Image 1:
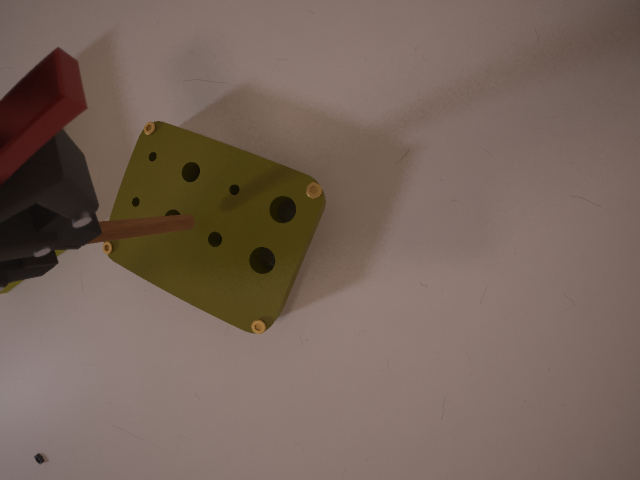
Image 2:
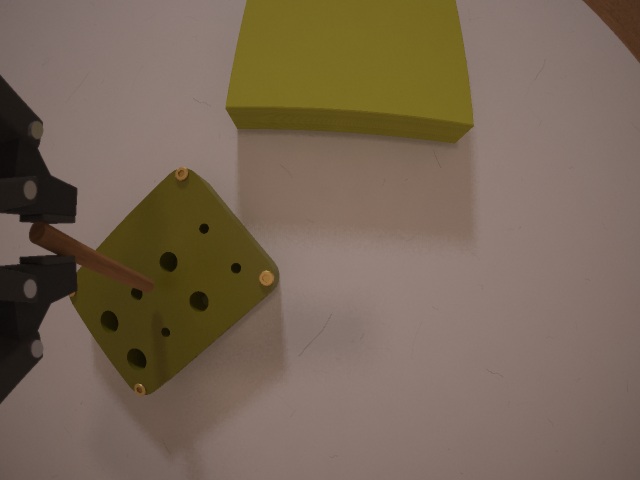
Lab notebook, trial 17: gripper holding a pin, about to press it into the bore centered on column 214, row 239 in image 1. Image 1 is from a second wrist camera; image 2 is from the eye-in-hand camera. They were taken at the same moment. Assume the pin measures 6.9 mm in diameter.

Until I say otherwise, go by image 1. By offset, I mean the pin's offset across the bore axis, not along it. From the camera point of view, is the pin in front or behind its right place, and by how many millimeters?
Behind, 9.4 mm

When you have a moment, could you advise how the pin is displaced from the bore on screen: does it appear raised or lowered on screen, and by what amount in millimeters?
Raised, 7.9 mm

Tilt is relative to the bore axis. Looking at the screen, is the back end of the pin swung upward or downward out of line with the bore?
downward

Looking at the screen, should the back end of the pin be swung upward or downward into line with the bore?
upward

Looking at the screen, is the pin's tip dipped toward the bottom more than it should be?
No

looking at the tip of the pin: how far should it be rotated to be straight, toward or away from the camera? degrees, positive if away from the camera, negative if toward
+13°
